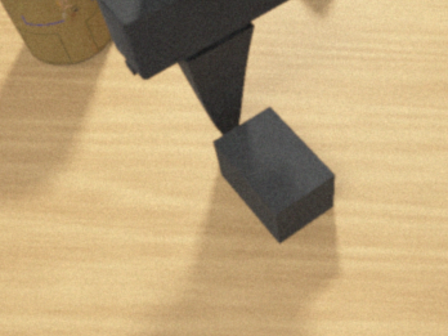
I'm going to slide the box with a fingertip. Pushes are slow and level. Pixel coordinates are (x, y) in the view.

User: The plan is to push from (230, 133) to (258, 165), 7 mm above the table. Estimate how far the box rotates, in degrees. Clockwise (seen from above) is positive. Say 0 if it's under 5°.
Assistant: 0
